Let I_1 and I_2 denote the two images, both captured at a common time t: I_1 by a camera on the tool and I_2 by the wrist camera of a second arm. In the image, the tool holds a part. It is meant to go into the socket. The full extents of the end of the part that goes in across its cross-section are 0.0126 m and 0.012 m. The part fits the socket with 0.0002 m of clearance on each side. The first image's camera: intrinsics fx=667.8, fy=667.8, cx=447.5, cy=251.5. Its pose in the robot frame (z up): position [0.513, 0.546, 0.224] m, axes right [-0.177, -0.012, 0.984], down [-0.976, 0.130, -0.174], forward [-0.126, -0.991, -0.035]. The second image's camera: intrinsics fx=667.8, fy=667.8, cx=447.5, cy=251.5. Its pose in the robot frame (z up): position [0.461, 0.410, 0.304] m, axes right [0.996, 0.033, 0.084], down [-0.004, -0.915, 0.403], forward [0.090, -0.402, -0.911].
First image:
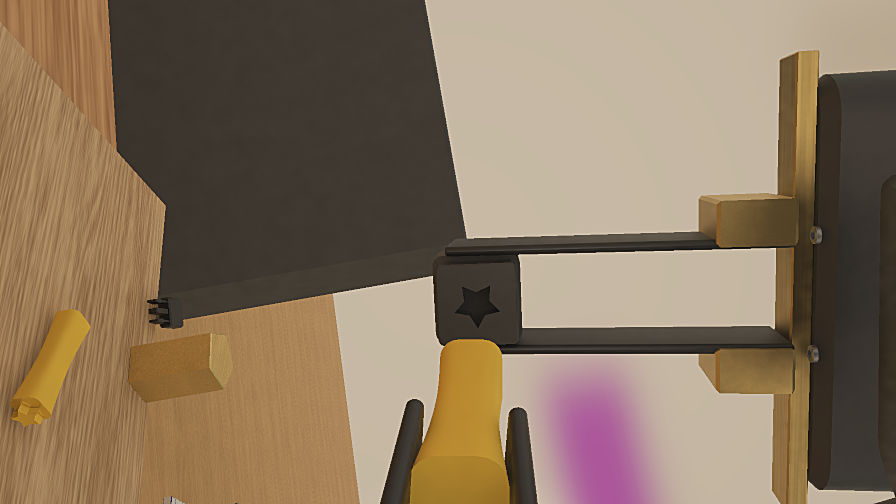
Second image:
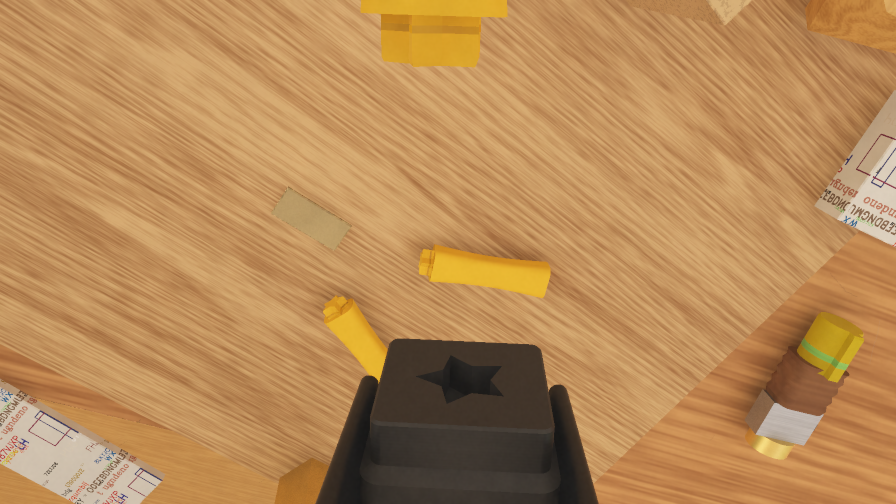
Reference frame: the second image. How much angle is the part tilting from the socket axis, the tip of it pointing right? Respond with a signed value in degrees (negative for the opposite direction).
0
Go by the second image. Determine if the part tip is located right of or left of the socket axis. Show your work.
Tip at (434, 63), socket at (463, 378)
Gap along the axis ≈ 44.3 mm
Pushed straight in, it lands at (428, 375)
Its miss has a component of 35.5 px left
Scale that way ≈ 6.84 px/mm
Offset = 35.5 / 6.84 = 5.2 mm
So: Left
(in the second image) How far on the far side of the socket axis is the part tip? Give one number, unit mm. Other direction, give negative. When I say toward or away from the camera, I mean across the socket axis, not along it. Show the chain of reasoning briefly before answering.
The second image: tip at (434, 63), socket at (463, 378)
The first image: tip at (472, 369), socket at (476, 305)
Let g be the gap along the axis, d the offset away from the second image's camera, and s the offset to the right in the second image
s ≈ -5.2 mm
In the second image it looks 38.0 mm out along the axis: 0.85 g + 0.52 d + 0.02 s = 38.0
In the first image it looks 0.4 mm across the axis (right is positive): -0.99 d - 0.17 s = 0.4
Solving: g = 44.5 mm, d = 0.5 mm
So: 0.5
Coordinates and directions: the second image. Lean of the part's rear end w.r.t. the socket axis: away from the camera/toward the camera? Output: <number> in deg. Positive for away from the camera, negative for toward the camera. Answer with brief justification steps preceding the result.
If it were straight, the part would be seen about 85° from end-on
It's seen about 85° from end-on
Its rear end leans 85 - 85 = 0°
So: 0
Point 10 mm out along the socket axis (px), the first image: (476, 312)
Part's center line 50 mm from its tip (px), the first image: (462, 469)
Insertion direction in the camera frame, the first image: [0.06, -0.14, 0.99]
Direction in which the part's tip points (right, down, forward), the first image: [0.06, -0.14, 0.99]
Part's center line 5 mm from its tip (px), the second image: (435, 20)
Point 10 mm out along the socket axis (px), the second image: (466, 317)
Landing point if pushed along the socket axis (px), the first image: (476, 322)
